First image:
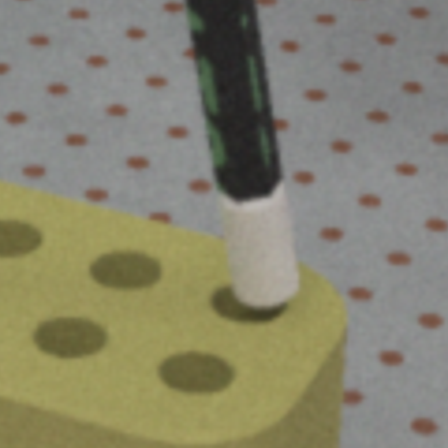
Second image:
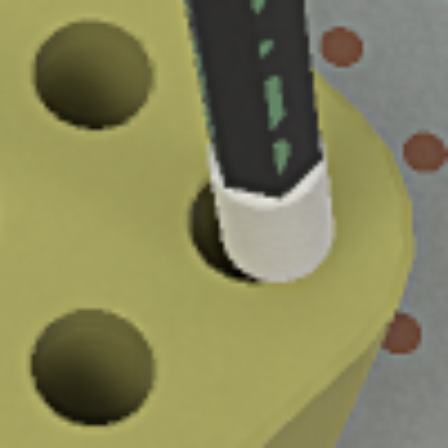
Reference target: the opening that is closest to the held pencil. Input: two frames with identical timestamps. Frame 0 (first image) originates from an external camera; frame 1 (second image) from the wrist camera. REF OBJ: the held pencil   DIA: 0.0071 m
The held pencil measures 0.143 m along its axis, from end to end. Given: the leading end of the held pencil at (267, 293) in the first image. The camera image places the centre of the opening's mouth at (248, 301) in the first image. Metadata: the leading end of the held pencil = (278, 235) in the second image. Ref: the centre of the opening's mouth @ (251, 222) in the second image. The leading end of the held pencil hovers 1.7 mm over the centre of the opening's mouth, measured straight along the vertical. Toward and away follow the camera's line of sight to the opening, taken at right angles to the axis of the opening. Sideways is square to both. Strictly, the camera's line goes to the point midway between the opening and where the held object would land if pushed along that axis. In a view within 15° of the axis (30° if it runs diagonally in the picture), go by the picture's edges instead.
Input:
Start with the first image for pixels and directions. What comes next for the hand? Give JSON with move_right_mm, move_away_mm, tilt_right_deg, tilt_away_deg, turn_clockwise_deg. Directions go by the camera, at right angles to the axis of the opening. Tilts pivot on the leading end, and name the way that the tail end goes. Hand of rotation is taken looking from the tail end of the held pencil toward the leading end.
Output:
{"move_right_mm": -2.0, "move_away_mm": 0.8, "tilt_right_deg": 10, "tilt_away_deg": 4, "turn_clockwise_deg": 0}
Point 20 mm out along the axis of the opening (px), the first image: (256, 139)
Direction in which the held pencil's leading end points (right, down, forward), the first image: [0.17, 0.87, 0.47]
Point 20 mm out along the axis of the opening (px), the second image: (293, 97)
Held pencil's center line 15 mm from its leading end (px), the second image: (264, 143)
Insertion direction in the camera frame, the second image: [0.00, 0.43, 0.90]
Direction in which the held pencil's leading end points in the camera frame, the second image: [0.19, 0.43, 0.88]
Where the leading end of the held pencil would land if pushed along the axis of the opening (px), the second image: (274, 245)
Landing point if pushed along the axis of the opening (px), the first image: (266, 306)
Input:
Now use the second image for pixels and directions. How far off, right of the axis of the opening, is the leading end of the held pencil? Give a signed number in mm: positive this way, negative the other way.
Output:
2
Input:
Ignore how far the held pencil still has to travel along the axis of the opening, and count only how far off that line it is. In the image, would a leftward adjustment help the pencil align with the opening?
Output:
Yes
